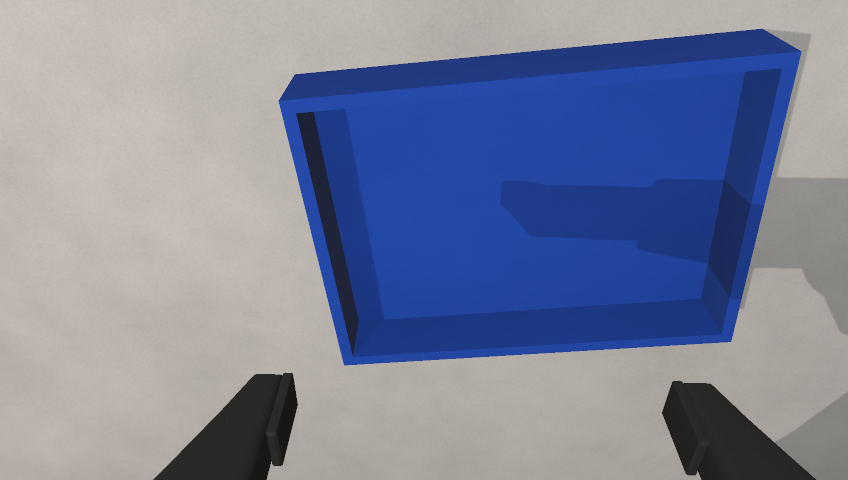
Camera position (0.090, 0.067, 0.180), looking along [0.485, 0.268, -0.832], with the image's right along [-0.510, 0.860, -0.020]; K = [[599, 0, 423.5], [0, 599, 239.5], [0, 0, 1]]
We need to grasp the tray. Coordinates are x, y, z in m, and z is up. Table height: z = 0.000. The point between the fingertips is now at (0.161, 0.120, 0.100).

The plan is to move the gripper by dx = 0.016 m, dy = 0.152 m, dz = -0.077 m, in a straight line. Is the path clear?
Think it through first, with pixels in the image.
Path of the gripper's tip: (480, 391) to (778, 408)
Height above the table: 0.100 m to 0.023 m
Nothing is in the way.
Answer: Yes
